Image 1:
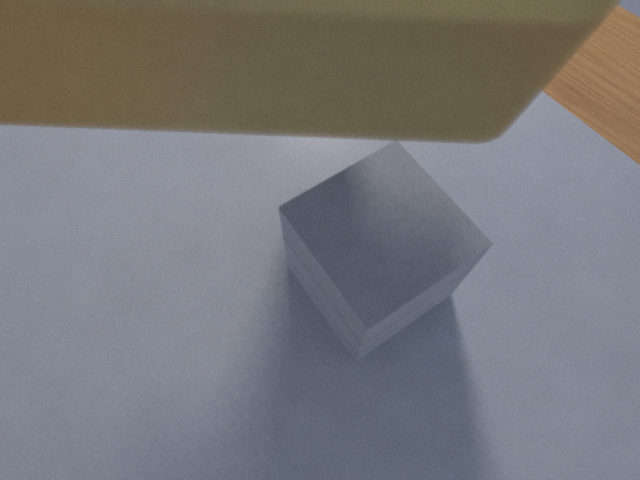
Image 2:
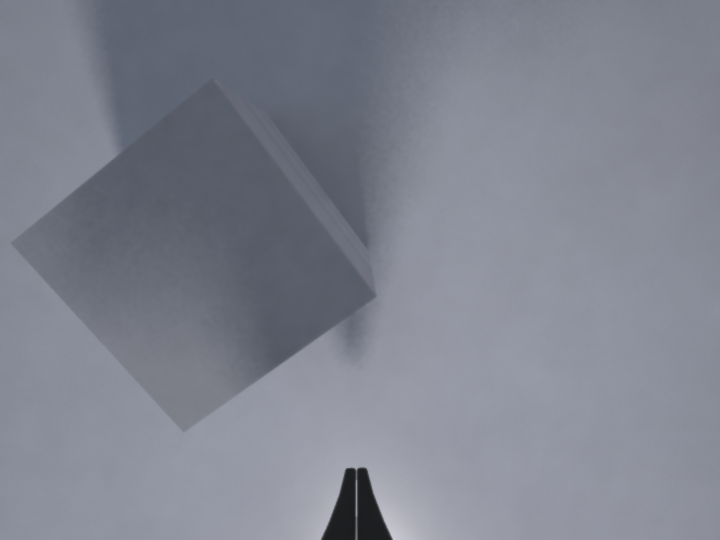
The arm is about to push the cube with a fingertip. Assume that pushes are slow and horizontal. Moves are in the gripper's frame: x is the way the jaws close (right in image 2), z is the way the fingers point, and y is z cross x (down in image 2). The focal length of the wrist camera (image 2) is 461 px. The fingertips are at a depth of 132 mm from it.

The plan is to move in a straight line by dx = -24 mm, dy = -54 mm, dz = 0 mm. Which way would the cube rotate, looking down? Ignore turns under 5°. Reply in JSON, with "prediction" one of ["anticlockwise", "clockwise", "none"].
{"prediction": "none"}
